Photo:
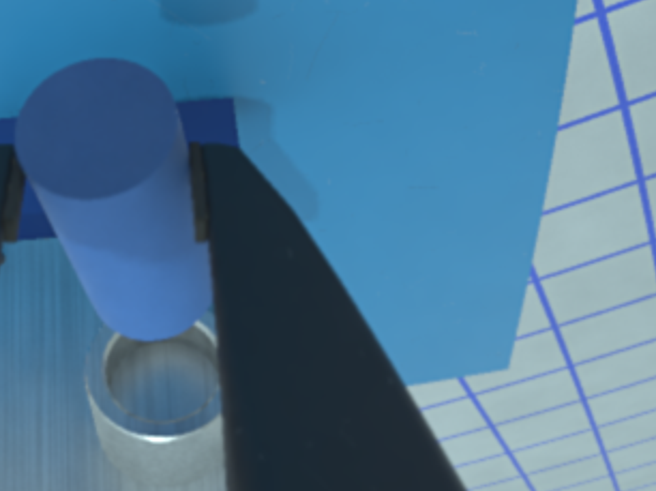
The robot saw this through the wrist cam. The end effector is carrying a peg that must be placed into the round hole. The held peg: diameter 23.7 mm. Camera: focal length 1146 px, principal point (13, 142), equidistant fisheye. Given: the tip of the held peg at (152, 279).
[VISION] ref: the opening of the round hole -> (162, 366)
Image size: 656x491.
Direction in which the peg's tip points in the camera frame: [0.26, 0.51, 0.82]

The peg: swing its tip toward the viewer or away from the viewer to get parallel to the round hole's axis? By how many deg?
4° toward

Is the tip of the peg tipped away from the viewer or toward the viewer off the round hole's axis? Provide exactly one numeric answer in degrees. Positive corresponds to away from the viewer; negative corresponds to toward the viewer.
+4

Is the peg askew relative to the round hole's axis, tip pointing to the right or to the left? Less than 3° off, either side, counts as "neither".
Right

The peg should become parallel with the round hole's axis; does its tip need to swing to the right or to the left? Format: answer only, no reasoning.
Left
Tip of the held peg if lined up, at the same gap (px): (152, 270)
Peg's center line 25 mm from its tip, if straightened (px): (144, 205)
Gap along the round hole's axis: 41.6 mm

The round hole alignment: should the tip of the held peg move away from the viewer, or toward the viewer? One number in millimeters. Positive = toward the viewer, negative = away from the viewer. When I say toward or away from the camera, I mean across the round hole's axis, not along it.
-1.9
